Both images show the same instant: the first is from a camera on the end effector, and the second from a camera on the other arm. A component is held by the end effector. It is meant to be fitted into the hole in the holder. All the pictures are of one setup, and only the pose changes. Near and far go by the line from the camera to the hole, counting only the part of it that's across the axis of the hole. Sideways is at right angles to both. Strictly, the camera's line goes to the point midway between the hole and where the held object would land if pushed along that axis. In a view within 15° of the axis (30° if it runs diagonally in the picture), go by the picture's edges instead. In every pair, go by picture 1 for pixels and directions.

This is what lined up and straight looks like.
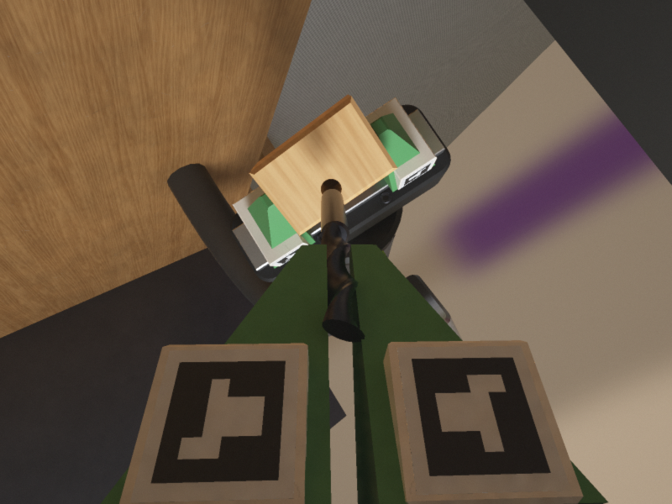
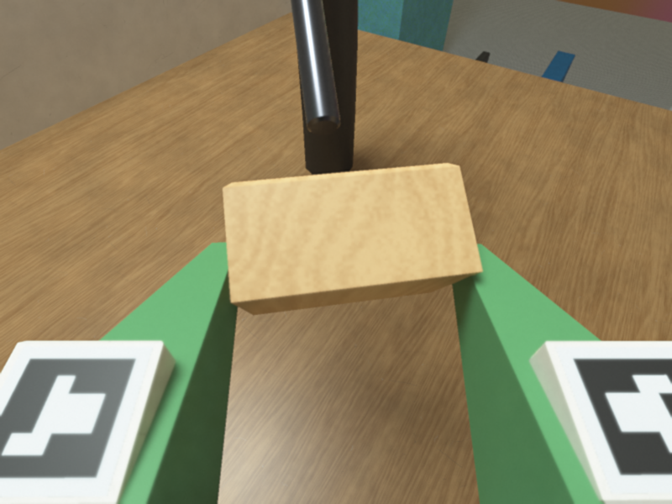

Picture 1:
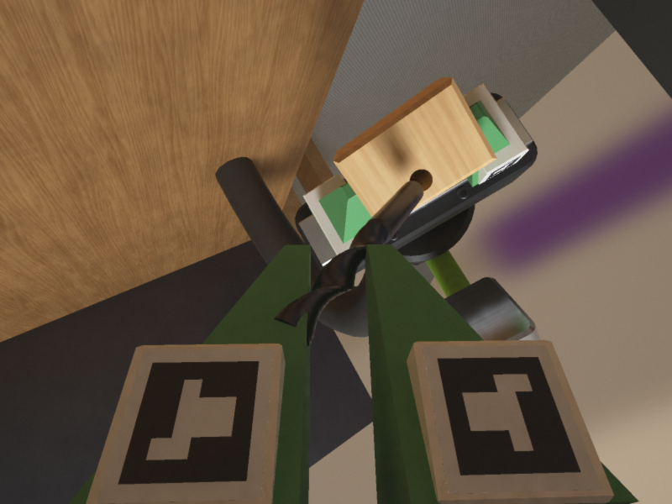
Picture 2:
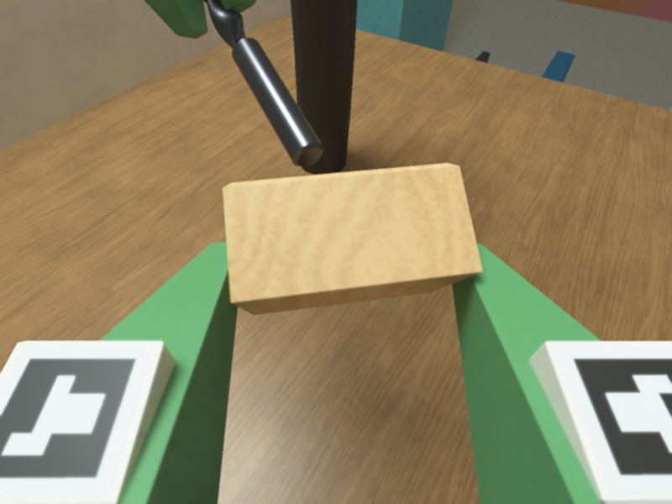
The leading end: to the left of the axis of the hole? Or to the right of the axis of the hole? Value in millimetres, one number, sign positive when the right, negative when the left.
-3.4
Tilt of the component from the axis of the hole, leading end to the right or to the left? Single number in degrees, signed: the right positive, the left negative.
20
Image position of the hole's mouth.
(421, 180)
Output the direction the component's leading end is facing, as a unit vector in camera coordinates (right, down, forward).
[0.42, -0.42, 0.81]
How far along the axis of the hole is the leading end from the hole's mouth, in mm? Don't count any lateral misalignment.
6.3 mm

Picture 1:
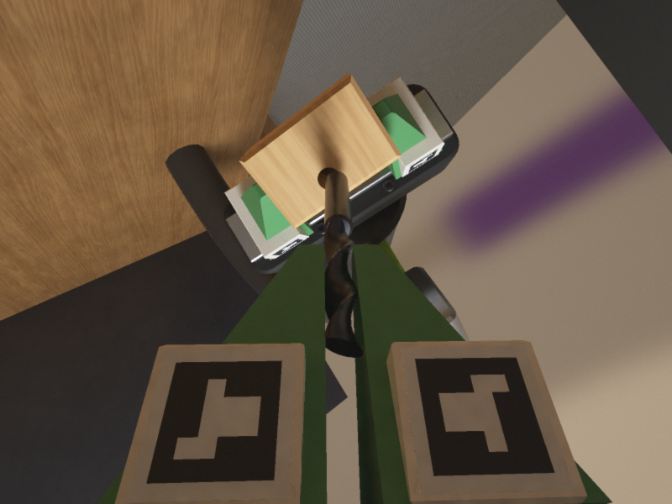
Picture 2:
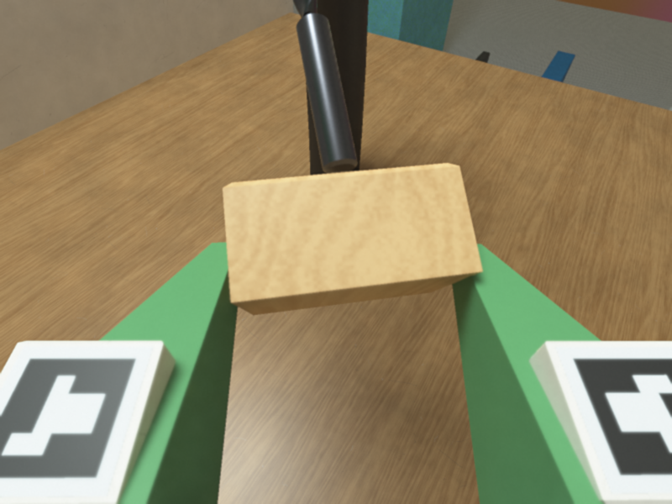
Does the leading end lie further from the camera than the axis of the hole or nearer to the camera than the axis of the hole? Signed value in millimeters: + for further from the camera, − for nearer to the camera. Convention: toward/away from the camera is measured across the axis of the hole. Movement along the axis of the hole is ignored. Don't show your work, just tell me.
0.1
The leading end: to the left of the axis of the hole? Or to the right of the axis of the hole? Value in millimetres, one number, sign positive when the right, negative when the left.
2.2
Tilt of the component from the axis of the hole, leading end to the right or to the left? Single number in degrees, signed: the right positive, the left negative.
1
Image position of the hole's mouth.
(329, 178)
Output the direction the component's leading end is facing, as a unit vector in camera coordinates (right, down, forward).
[-0.02, -0.50, 0.87]
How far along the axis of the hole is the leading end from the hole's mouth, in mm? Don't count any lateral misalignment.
2.6 mm

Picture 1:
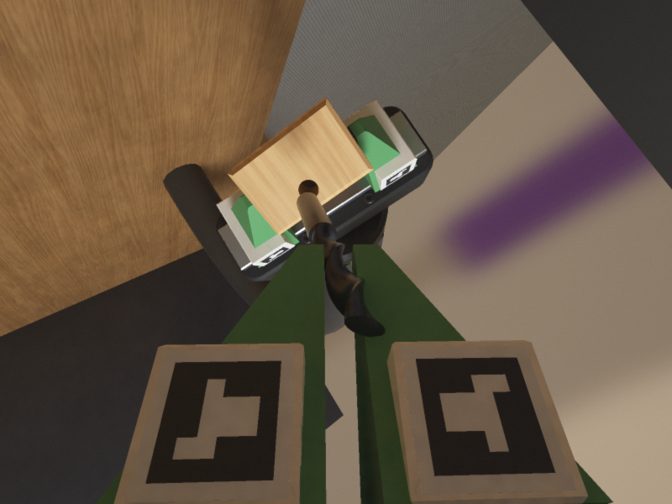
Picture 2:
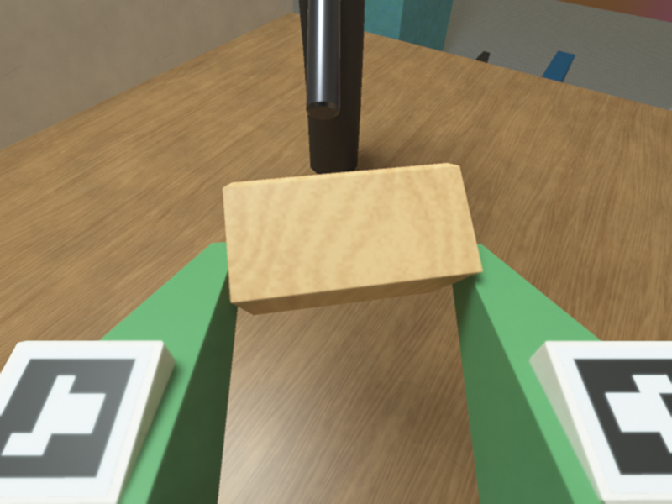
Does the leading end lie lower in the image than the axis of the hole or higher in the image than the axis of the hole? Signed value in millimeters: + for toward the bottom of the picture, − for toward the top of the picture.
0.0
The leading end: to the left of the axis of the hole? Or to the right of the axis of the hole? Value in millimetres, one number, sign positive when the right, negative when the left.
0.1
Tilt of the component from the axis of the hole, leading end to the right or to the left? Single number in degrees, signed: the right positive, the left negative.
-9
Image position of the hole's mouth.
(308, 189)
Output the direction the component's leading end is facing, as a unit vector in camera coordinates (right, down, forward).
[-0.19, -0.36, 0.91]
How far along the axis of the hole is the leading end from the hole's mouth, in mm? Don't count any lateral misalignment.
14.9 mm

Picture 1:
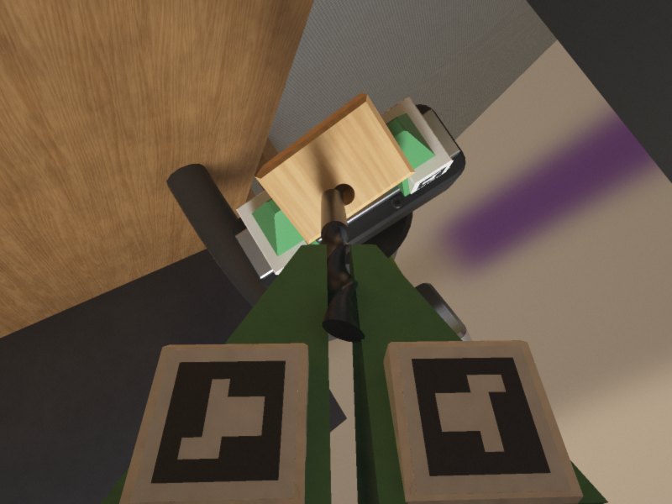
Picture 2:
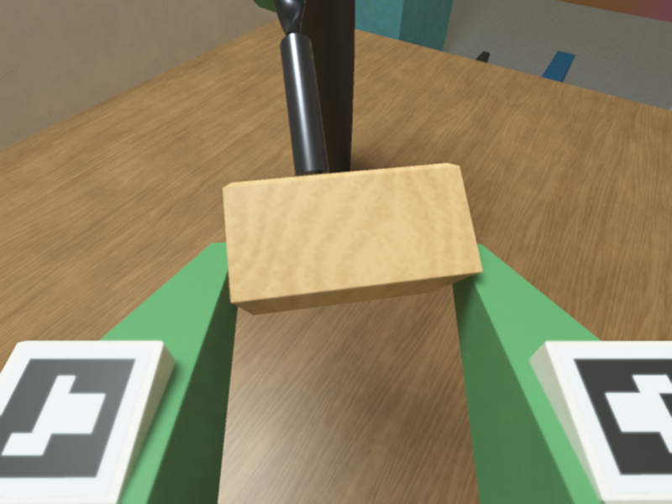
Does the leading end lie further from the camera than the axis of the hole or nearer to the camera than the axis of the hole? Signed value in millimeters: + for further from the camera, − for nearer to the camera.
0.2
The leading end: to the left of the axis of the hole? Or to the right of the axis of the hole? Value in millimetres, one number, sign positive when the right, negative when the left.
-3.5
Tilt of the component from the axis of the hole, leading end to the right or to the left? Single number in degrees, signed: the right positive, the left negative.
0
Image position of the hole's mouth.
(343, 194)
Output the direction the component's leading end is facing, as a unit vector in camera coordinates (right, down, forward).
[-0.04, -0.39, 0.92]
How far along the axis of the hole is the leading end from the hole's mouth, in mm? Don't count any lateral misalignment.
2.1 mm
